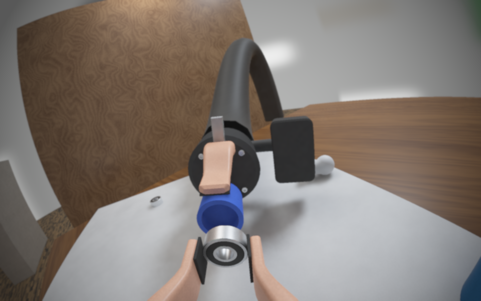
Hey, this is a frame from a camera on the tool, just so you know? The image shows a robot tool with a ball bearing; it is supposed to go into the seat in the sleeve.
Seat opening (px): [220, 220]
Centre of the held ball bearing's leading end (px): [225, 241]
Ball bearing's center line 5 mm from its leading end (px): [225, 249]
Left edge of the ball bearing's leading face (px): [204, 239]
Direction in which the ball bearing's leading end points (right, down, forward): [-0.02, -0.32, 0.95]
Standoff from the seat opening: 18 mm
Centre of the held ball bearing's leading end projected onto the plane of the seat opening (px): [227, 219]

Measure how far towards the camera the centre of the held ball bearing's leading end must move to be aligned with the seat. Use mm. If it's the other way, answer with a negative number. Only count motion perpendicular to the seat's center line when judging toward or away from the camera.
-1

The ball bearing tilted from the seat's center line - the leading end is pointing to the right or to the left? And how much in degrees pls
0 degrees

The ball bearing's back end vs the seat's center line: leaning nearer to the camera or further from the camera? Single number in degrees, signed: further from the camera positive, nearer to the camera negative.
3
